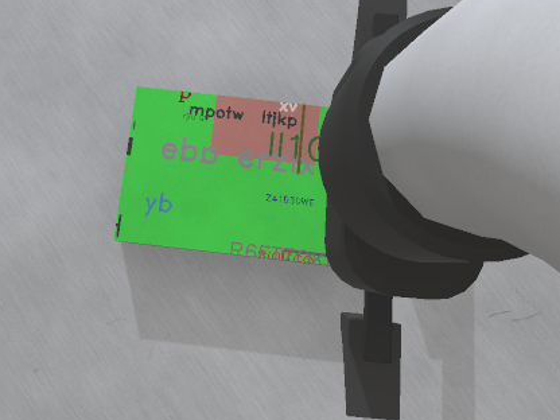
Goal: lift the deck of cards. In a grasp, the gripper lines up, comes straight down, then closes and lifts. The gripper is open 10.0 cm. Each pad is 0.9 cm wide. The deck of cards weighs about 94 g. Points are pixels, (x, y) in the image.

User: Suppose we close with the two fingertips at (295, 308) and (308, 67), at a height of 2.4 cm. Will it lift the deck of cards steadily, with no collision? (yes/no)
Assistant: no
